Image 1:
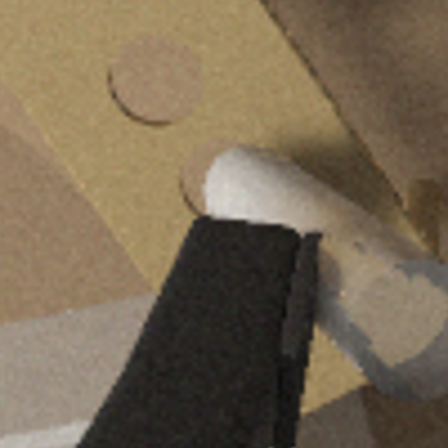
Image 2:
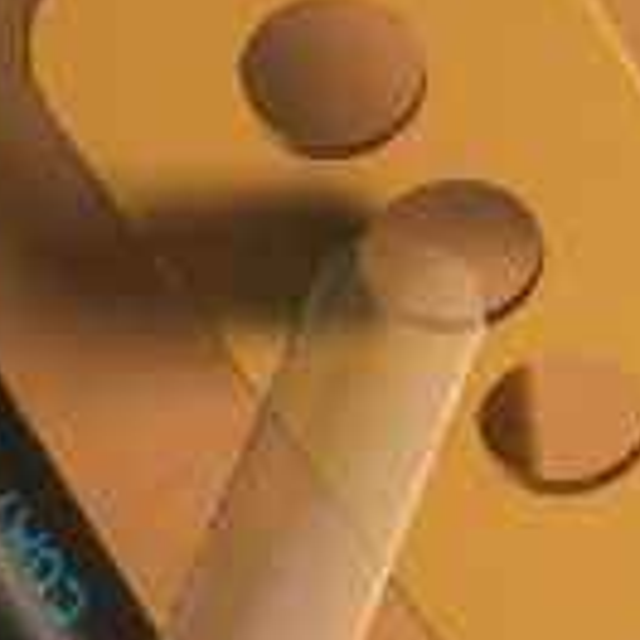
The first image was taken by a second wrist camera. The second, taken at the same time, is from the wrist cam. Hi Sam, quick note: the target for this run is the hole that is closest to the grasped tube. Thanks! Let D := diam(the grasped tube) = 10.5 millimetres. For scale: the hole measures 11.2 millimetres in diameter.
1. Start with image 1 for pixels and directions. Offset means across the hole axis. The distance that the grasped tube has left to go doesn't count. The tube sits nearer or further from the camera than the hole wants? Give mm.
Nearer, 1.4 mm.
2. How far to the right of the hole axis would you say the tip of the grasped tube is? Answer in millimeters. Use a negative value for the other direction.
2.5
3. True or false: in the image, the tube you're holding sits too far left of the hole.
False
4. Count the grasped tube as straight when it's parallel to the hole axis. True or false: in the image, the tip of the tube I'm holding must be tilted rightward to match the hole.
True
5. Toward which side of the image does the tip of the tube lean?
Left
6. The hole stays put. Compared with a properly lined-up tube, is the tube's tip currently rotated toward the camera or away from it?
The tip is rotated 19° away from the camera.
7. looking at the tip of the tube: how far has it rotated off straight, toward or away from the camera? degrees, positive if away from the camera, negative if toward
+19°
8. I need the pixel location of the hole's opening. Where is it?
(227, 183)
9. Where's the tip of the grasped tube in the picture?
(248, 189)
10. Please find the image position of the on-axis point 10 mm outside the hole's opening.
(214, 216)
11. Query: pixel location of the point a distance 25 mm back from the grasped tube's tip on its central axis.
(288, 222)
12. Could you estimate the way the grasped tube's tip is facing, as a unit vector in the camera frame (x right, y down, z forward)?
[-0.18, -0.03, 0.98]
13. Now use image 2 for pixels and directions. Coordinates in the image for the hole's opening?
(452, 258)
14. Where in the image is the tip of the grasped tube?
(406, 289)
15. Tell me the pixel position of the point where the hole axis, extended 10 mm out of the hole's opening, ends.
(457, 346)
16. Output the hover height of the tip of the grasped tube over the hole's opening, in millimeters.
2.9
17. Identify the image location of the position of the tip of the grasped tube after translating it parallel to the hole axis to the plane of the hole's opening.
(405, 264)
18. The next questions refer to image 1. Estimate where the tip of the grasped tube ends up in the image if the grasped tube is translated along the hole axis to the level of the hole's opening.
(251, 179)
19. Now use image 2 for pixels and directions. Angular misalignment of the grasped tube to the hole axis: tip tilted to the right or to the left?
right
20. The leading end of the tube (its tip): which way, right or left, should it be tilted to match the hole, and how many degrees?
Left, 18°
